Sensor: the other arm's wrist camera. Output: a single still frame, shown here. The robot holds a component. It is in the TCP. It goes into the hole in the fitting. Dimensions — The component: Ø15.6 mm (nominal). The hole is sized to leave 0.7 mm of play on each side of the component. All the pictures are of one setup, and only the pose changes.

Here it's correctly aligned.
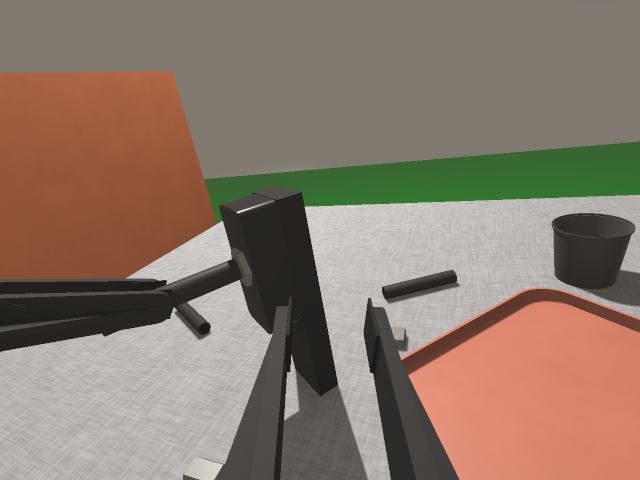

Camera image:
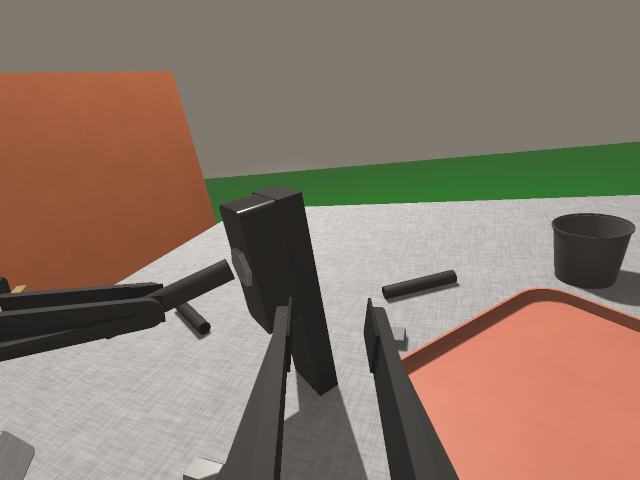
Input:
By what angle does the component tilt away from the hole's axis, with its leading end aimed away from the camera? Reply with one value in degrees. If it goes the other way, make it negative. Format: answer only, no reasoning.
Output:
-16

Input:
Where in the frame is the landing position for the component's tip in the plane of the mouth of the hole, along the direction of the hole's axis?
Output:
(238, 265)

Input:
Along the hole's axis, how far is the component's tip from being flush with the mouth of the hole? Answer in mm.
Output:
6 mm

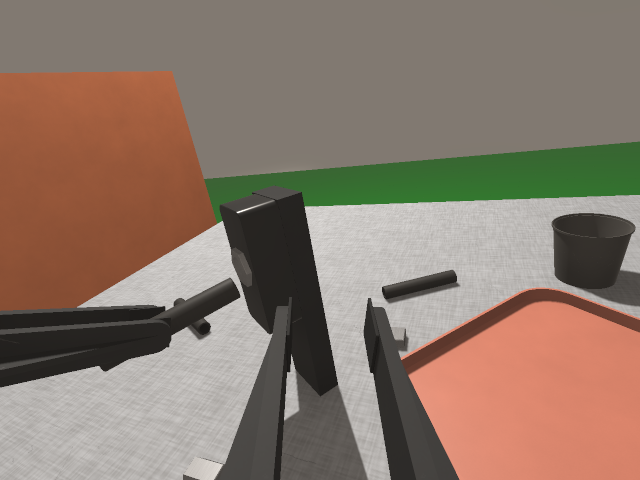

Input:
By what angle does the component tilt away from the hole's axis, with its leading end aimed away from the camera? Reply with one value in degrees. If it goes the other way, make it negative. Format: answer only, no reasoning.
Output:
-2

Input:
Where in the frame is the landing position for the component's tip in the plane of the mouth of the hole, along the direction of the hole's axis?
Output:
(246, 282)

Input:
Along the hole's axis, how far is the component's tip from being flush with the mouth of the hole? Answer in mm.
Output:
9 mm

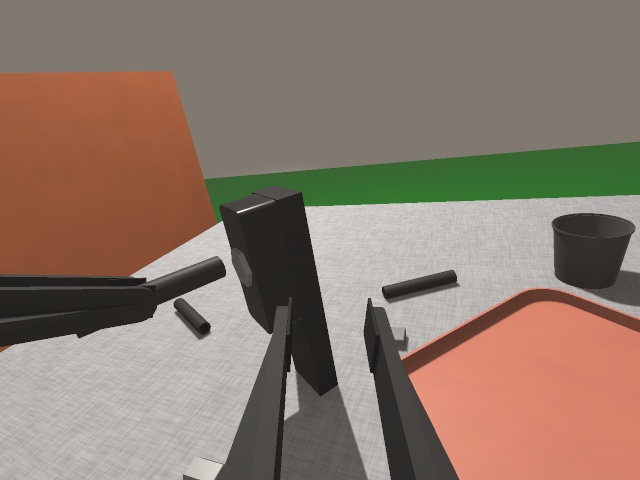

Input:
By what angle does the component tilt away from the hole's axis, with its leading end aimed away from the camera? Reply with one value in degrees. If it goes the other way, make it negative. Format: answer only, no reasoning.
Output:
+10

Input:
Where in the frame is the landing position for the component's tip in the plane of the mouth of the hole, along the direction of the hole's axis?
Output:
(236, 260)

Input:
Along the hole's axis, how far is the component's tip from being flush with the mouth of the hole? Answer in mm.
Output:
12 mm

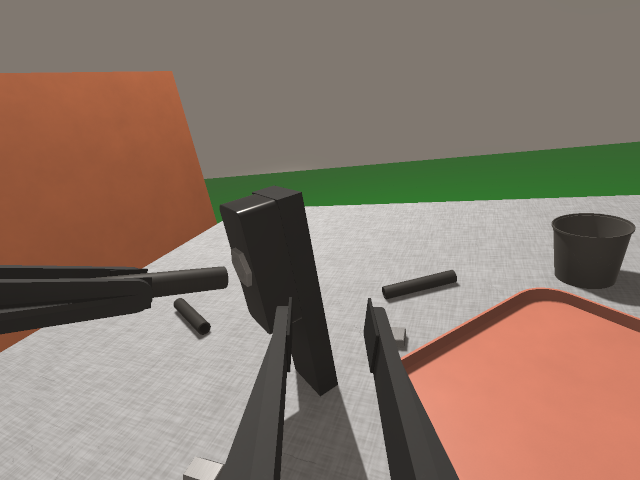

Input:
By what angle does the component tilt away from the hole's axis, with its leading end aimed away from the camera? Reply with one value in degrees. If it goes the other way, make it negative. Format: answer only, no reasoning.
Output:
+9

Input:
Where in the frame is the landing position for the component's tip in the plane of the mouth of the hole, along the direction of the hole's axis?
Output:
(239, 271)

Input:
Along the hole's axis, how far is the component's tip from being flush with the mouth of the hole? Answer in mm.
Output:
12 mm

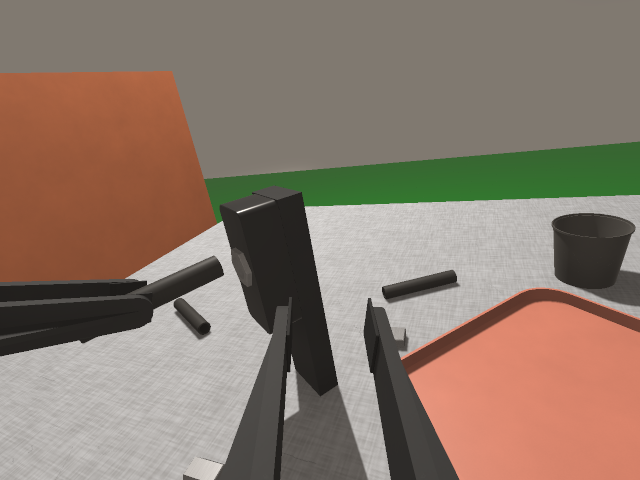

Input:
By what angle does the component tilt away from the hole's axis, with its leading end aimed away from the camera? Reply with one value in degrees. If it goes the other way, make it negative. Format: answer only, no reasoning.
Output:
+4

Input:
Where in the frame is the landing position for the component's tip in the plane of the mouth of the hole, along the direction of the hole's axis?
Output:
(235, 259)

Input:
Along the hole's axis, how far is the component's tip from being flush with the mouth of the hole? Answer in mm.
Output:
13 mm

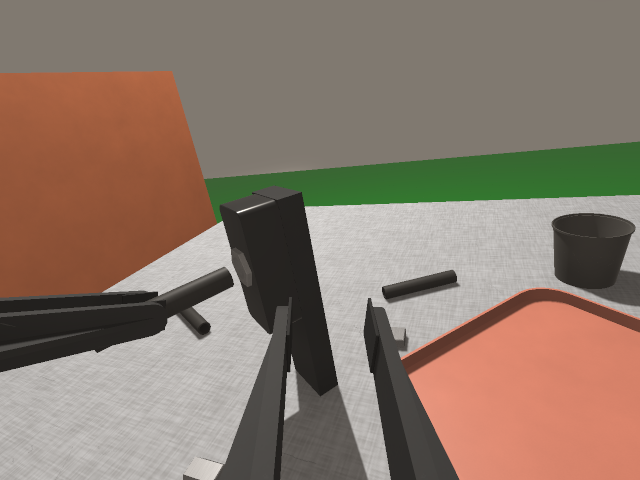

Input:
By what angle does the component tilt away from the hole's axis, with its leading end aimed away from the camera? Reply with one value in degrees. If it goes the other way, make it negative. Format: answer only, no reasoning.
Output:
+6

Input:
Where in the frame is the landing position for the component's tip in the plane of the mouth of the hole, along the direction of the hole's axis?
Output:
(239, 272)

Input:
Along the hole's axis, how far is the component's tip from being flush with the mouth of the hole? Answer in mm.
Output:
8 mm
